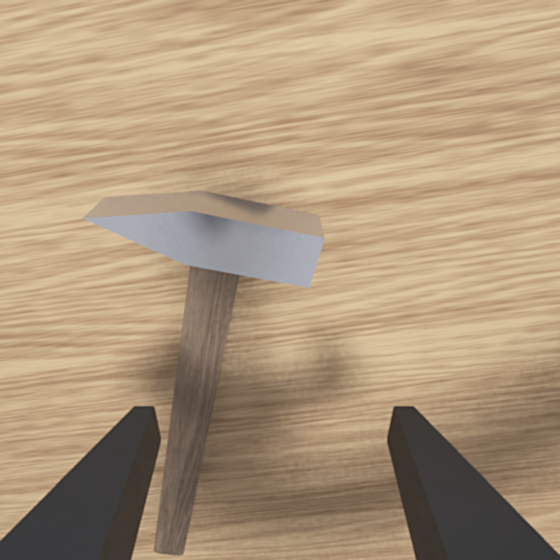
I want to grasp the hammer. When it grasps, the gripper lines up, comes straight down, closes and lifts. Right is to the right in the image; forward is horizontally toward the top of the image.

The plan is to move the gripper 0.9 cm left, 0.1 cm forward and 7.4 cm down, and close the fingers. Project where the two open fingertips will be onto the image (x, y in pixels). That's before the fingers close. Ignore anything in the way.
(177, 283) and (329, 284)

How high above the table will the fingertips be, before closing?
2.1 cm

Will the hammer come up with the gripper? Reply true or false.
false
